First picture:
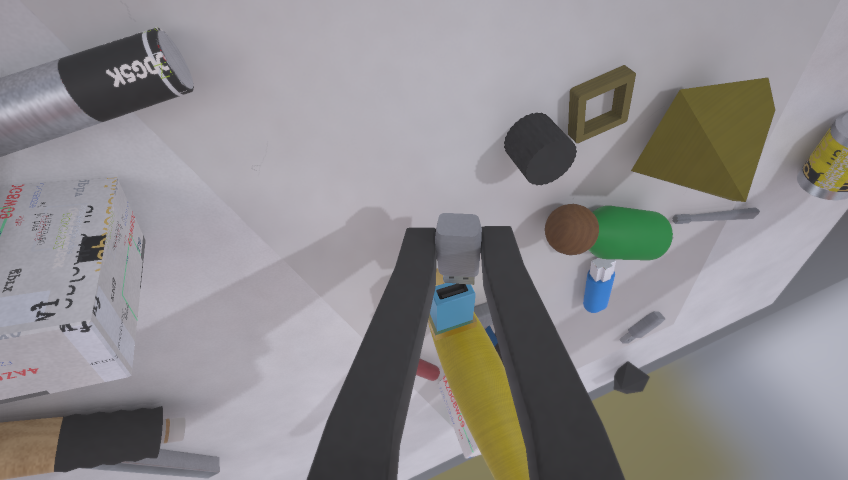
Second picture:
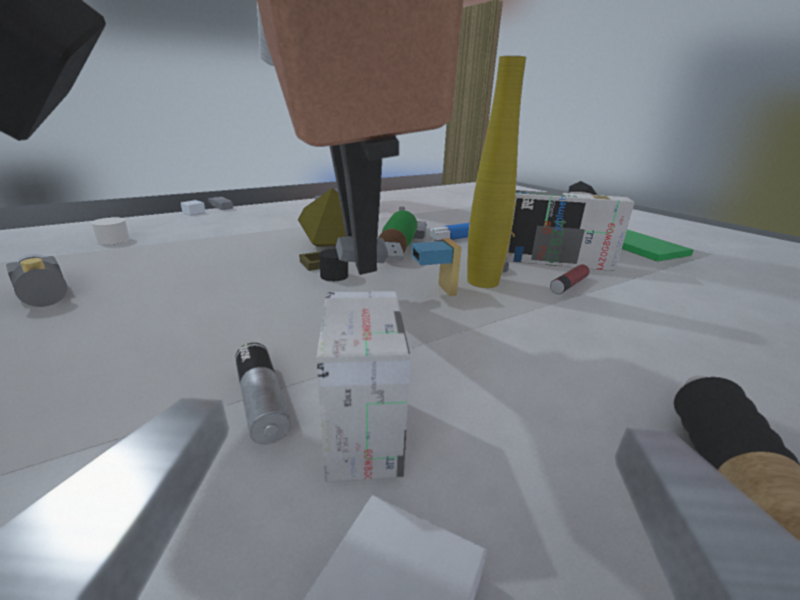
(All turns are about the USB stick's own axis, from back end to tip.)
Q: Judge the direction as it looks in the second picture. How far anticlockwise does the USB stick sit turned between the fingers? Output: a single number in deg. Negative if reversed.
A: -5
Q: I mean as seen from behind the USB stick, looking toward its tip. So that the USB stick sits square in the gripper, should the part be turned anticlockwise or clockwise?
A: Anticlockwise
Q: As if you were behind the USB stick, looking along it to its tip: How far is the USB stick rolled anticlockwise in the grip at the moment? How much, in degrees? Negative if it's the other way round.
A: -5
